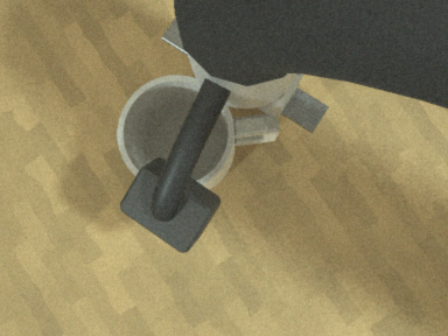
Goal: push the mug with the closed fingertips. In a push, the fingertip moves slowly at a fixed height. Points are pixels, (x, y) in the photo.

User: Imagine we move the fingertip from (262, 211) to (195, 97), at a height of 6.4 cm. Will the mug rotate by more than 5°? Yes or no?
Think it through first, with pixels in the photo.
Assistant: In the photo, it goes mostly up.
The center of mass is at (192, 140). Projected to the push's height, it's at (189, 135).
The push's line passes right of the center of mass.
Pushing up, right of the center of mass, turns it counterclockwise.
Answer: Yes
